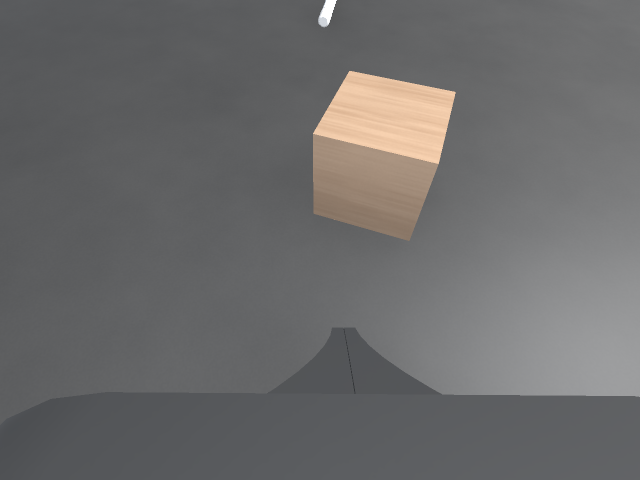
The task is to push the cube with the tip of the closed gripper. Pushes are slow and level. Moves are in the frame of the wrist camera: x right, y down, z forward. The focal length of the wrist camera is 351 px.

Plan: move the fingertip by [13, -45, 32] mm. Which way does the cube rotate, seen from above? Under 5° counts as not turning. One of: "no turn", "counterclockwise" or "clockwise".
no turn

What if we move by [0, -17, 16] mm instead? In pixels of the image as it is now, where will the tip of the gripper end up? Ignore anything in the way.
[339, 277]
